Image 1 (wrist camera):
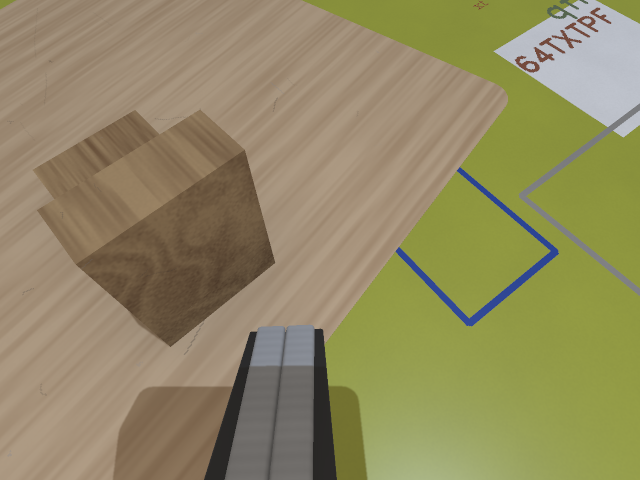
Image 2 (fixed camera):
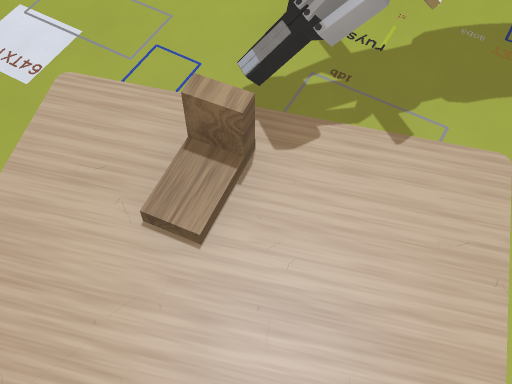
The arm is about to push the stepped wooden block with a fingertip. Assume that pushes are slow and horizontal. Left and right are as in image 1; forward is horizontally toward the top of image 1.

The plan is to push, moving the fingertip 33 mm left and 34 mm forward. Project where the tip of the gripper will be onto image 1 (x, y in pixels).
(175, 235)

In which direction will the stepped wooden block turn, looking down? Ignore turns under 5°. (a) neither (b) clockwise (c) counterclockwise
a
